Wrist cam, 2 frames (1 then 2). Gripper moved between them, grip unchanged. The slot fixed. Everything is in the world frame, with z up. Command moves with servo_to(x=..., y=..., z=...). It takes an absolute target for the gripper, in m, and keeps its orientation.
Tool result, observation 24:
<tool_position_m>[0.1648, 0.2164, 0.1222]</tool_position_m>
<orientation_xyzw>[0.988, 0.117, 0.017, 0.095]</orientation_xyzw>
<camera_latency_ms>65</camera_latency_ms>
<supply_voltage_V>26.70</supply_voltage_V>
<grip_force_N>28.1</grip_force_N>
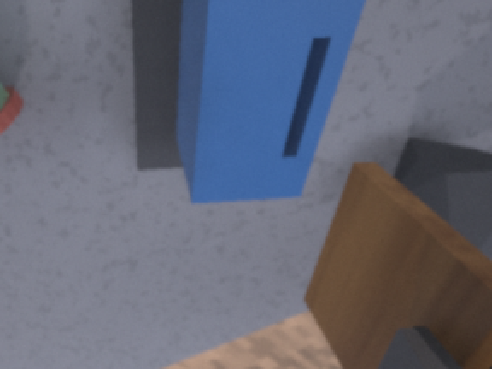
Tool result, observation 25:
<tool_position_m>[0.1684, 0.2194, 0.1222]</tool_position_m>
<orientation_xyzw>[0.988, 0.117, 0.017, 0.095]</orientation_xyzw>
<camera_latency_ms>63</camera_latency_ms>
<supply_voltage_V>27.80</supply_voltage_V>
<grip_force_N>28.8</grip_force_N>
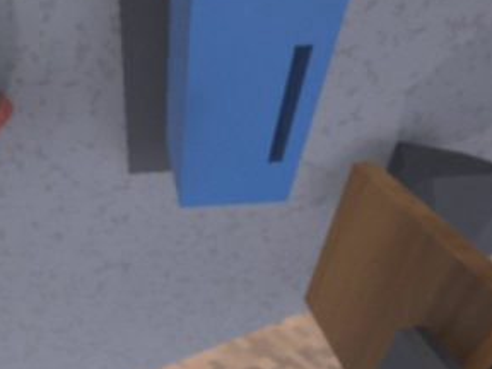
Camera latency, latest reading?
63 ms
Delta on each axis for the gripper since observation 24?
[0.0036, 0.0030, 0.0000]
